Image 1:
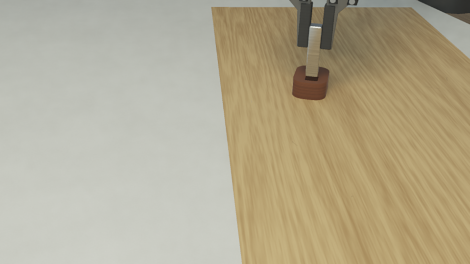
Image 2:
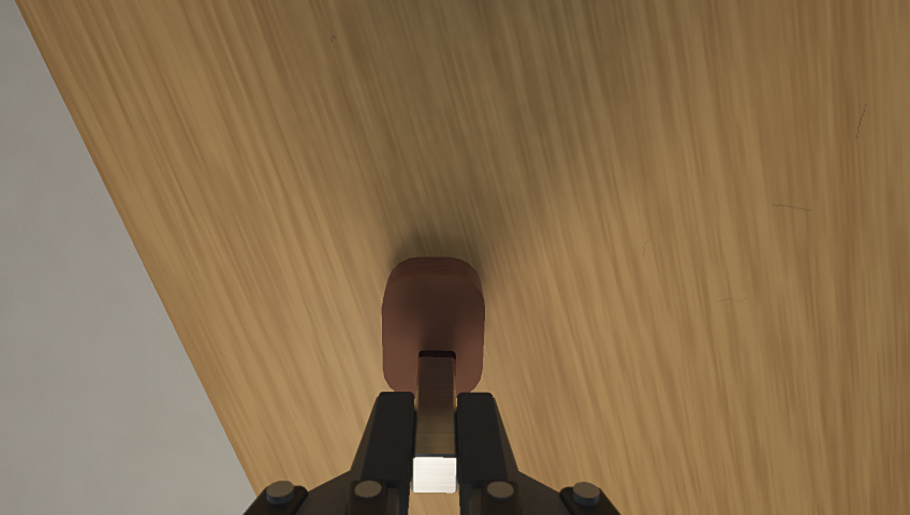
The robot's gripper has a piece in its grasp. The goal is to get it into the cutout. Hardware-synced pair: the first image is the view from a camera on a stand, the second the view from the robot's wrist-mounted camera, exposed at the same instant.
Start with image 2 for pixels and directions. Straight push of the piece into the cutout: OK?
Yes. It's lined up and straight, so guide it straight in.

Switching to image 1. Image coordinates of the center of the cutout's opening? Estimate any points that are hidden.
(311, 78)

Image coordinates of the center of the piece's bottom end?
(311, 74)

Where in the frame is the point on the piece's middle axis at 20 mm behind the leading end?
(313, 52)

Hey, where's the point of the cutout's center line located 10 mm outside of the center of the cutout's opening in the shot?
(312, 67)

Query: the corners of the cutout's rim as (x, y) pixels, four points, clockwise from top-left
(306, 75), (318, 76), (317, 81), (304, 80)

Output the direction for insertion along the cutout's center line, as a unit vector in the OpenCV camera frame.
[-0.02, 0.88, 0.47]

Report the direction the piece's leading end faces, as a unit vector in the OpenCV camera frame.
[-0.02, 0.88, 0.47]

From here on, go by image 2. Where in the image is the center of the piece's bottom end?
(436, 372)

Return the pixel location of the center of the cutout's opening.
(436, 367)

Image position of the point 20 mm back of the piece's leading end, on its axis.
(435, 412)

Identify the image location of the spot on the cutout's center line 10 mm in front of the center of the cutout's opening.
(436, 385)

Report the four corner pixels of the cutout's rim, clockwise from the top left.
(418, 350), (456, 350), (455, 383), (418, 383)

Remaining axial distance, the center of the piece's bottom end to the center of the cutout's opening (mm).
3.2 mm

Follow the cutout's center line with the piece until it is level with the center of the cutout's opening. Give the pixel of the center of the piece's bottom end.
(436, 366)

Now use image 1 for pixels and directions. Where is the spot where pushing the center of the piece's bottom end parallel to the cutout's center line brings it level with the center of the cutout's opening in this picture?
(311, 78)
